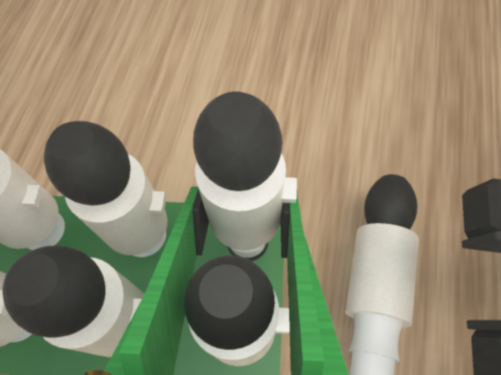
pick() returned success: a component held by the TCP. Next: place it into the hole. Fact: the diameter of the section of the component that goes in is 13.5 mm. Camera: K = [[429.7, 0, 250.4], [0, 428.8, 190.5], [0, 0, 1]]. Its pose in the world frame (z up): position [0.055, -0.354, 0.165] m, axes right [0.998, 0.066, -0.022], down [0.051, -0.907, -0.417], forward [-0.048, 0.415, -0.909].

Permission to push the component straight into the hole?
Yes. It's lined up and straight, so slide it straight in.

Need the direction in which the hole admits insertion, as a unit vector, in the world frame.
[0.00, 0.00, -1.00]

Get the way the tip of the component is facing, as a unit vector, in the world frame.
[0.00, 0.00, -1.00]

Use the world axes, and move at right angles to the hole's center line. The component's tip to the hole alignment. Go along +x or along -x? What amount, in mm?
0.0 mm

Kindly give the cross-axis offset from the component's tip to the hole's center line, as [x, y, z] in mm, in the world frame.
[0.0, 0.1, 0.0]

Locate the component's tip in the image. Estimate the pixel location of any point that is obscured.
(247, 239)

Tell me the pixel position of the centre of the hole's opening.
(247, 241)

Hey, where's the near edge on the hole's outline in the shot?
(249, 259)

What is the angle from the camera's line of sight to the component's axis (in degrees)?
18.6

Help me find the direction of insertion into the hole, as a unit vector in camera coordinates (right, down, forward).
[0.02, 0.42, 0.91]

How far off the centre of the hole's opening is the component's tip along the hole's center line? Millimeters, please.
2.4 mm

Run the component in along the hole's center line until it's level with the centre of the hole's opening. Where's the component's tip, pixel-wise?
(247, 241)

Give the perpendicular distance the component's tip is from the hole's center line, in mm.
0.1
